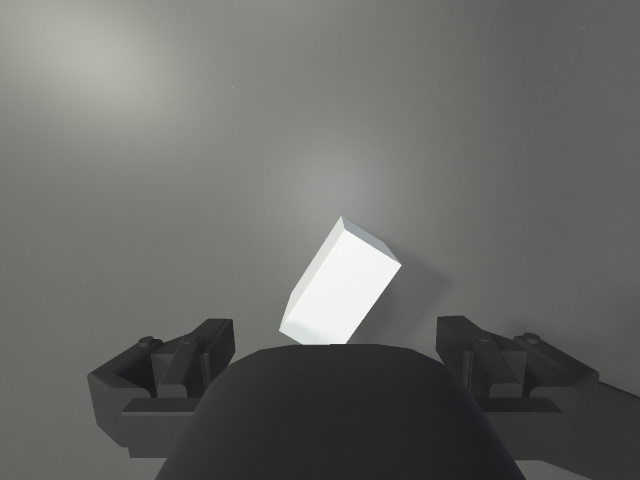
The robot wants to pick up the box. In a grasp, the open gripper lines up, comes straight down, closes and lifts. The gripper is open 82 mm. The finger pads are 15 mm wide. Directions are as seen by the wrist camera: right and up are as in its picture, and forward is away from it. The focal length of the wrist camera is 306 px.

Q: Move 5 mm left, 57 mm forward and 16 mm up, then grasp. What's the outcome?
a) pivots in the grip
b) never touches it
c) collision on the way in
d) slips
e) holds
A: e
